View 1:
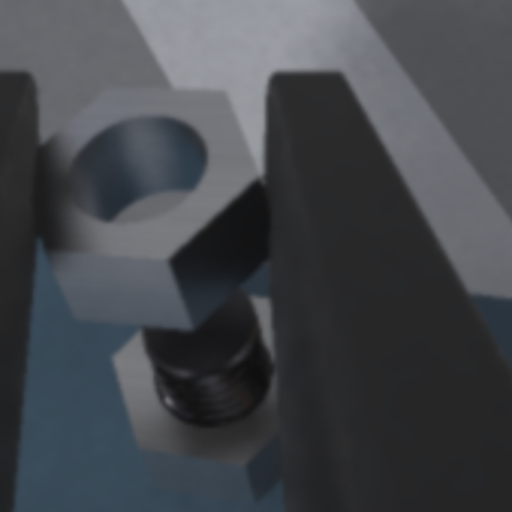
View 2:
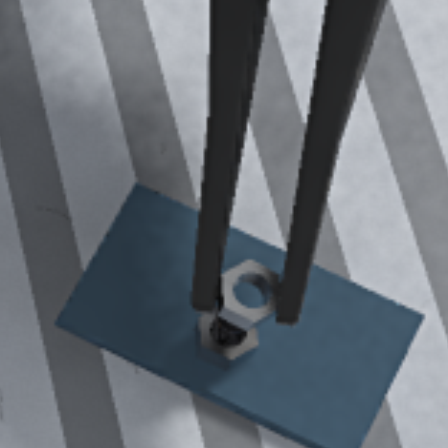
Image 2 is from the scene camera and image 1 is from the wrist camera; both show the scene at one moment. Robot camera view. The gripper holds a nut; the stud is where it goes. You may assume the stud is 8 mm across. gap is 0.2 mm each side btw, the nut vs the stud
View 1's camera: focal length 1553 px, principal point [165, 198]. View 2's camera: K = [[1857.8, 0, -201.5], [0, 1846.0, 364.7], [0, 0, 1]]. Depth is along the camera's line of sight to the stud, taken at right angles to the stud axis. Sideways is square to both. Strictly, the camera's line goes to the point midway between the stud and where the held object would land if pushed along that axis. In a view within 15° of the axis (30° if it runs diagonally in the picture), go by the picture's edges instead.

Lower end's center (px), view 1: [165, 242]
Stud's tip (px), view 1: [198, 323]
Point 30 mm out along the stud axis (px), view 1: [109, 23]
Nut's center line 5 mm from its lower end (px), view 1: [144, 188]
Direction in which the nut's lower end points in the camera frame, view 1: [0.24, 0.65, 0.72]
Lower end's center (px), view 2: [244, 300]
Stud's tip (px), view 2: [233, 317]
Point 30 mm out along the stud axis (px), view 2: [259, 256]
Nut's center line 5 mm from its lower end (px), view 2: [250, 293]
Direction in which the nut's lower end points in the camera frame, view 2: [-0.01, 0.28, 0.96]
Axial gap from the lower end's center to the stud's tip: 10 mm
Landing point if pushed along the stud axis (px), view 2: [236, 319]
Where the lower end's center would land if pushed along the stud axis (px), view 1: [189, 322]
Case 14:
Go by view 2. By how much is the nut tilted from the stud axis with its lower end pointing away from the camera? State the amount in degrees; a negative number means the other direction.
6
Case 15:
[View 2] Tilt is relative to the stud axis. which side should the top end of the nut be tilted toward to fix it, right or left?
left
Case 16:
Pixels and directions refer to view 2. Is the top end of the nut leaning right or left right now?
Right
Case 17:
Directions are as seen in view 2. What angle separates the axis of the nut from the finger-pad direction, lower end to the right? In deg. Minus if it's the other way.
-14
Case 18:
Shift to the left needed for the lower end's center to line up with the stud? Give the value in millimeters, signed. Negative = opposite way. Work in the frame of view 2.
1
